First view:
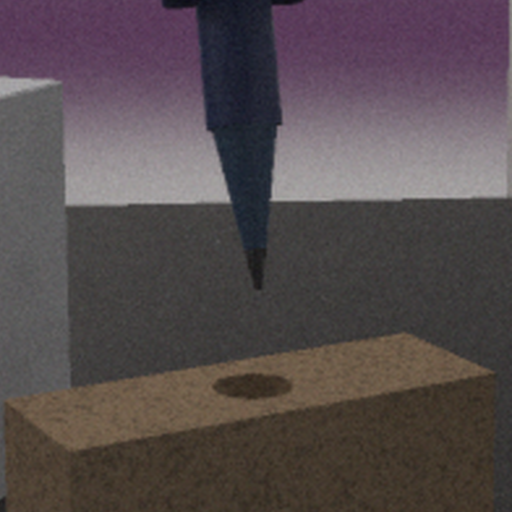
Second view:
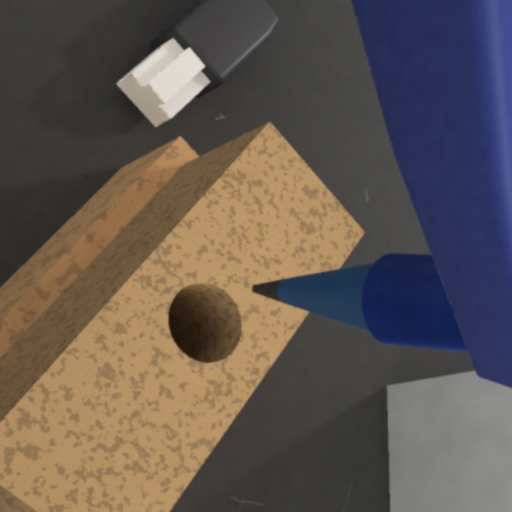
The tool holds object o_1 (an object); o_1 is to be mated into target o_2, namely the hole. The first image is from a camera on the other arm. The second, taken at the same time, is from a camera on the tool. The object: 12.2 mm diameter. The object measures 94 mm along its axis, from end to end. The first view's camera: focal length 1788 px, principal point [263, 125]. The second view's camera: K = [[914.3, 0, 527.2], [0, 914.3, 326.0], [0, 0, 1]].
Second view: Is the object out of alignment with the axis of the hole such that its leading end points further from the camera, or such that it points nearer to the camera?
Nearer
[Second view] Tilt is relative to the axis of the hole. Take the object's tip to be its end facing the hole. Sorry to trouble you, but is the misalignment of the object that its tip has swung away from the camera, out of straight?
No
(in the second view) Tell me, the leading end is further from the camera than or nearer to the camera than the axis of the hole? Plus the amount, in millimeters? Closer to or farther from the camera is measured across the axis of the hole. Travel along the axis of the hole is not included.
1.2 mm nearer
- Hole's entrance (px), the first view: [253, 386]
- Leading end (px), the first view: [258, 289]
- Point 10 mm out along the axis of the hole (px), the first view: [252, 325]
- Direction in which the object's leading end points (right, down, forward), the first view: [0.09, 0.99, -0.10]
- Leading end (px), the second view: [254, 288]
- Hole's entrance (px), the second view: [206, 322]
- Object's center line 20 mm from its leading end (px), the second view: [359, 296]
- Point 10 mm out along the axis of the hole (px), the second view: [241, 312]
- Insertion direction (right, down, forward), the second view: [-0.77, 0.15, 0.63]
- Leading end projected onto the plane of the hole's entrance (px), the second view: [194, 307]
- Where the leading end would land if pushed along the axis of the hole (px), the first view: [259, 391]
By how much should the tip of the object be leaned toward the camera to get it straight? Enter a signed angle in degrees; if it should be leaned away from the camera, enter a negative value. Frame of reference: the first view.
-15°
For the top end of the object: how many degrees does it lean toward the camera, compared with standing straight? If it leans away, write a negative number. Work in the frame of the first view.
-15°
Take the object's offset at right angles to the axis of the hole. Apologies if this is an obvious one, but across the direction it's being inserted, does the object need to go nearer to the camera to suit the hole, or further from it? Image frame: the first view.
further
